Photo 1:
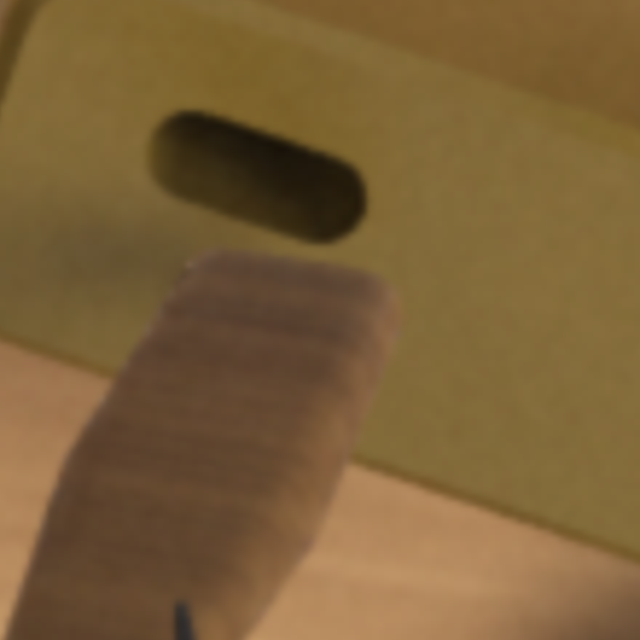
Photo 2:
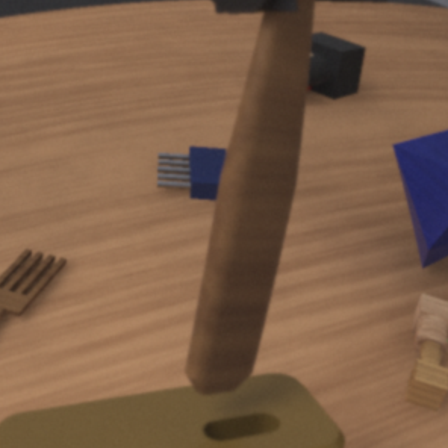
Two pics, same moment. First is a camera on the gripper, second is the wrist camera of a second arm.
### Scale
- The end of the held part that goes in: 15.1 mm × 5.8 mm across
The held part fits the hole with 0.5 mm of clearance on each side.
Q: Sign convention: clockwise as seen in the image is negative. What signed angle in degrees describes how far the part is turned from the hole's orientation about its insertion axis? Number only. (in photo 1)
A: 14

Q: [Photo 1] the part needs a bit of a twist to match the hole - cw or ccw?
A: cw

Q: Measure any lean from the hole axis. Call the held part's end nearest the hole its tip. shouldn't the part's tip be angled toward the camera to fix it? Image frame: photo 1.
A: yes

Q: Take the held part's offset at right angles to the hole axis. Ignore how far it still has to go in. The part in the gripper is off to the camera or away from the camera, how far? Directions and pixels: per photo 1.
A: Away from the camera, 5.2 mm.

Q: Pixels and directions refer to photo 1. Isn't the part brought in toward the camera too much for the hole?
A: No

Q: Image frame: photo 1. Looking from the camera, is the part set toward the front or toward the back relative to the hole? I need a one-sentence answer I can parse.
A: It is set toward the back.

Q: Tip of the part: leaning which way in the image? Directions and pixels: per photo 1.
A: Right

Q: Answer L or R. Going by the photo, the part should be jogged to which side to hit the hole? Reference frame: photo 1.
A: L

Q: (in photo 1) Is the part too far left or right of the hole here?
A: right

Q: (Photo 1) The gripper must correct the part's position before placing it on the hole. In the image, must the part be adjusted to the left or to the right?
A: To the left
